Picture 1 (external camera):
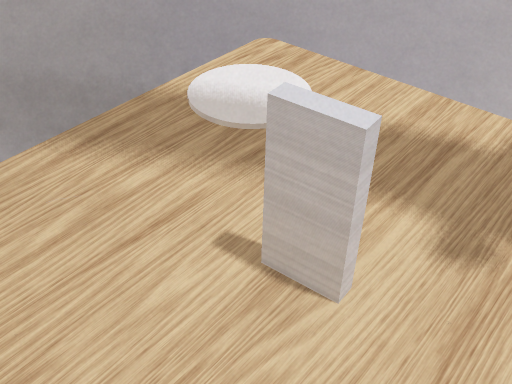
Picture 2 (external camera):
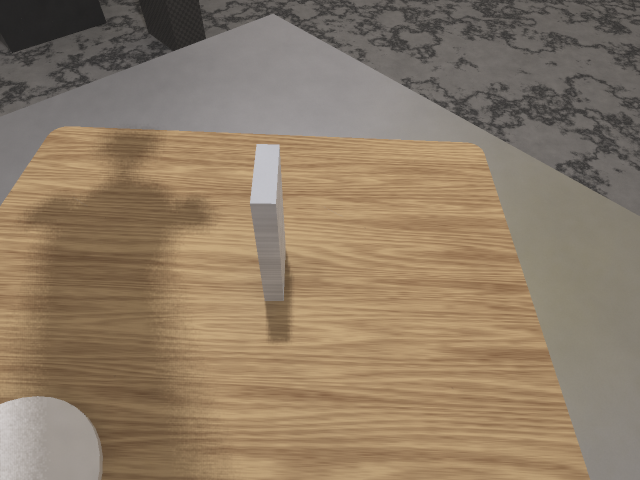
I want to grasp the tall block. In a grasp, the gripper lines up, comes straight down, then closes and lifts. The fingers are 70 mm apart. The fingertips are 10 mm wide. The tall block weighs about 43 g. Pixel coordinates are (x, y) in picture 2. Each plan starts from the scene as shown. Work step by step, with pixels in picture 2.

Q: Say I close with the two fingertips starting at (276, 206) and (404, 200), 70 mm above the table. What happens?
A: Way in: a finger hits the tall block at (269, 172).
Answer: A finger hits the tall block on the way in.

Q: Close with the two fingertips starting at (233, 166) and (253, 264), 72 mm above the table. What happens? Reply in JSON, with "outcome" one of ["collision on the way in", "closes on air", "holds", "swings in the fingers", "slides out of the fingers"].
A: Way in: clear.
The fingers overlap it by 20 mm from their tips.
They meet a corner or a slope.
That's too steep for friction to hold.
Answer: {"outcome": "slides out of the fingers"}

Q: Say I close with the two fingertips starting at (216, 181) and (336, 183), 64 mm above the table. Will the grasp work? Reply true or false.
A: Way in: clear.
The fingers overlap it by 28 mm from their tips.
Width at the pads: 12 mm
Once gripped, the pads press on it head-on.
Weight: about 43 g
Center of mass: (271, 230), 20 mm horizontally from the middle of where it's gripped
The pads can hold that.
Answer: true

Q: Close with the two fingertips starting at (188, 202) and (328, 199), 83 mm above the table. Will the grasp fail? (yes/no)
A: Way in: clear.
The fingers overlap it by 9 mm from their tips.
Width at the pads: 12 mm
Once gripped, the pads press on it head-on.
Weight: about 43 g
Center of mass: (271, 230), 11 mm horizontally from the middle of where it's gripped
The pads can hold that.
Answer: no

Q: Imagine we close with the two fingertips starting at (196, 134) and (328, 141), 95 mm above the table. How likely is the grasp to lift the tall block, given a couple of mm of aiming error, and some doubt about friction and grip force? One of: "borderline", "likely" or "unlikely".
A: Way in: clear.
Between the pads: nothing. They close 3 mm short of it.
Answer: unlikely
